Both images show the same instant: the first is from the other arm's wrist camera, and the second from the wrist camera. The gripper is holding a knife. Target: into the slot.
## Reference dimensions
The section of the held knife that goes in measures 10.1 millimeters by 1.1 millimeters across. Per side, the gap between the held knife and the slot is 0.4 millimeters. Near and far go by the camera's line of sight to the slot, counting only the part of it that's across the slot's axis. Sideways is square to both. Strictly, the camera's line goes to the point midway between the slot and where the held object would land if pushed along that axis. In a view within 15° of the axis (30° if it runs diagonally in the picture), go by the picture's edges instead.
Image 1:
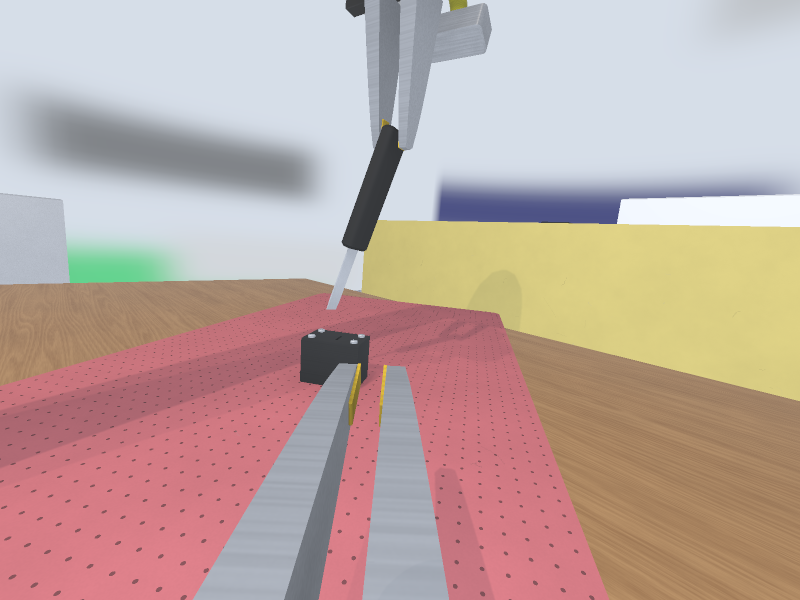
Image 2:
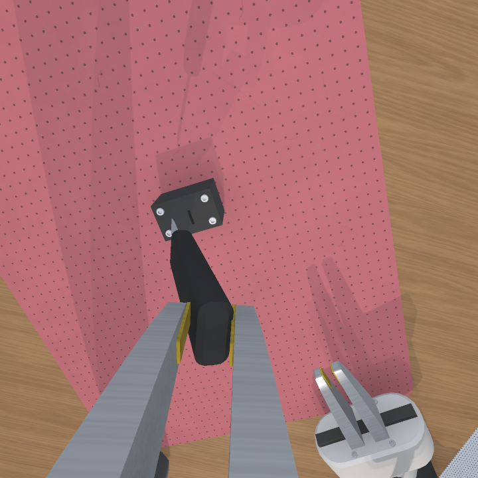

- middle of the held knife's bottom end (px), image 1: (331, 309)
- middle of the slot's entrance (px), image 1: (338, 337)
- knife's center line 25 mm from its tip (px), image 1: (342, 279)
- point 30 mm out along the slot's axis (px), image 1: (340, 299)
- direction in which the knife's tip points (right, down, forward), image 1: [-0.37, 0.91, 0.21]
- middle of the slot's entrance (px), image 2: (190, 217)
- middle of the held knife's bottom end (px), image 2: (171, 225)
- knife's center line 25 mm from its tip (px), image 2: (175, 235)
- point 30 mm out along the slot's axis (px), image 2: (184, 232)
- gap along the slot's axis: 21 mm
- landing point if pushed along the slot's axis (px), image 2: (177, 215)
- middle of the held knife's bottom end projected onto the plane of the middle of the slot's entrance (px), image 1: (330, 335)
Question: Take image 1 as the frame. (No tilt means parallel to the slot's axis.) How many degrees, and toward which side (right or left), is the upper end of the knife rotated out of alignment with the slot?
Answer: 16° to the right
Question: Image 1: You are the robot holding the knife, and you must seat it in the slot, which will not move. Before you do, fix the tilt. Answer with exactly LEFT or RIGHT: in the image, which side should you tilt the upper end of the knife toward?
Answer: LEFT
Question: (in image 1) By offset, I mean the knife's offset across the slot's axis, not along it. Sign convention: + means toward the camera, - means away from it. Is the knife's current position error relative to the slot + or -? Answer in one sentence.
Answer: The error is -.
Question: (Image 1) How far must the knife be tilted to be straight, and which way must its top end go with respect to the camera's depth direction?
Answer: 6 degrees, top end away from the camera
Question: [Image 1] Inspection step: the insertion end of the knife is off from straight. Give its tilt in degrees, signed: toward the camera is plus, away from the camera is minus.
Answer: -6°
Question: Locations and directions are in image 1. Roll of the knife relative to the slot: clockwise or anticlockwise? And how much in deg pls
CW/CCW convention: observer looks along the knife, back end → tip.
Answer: 24° clockwise
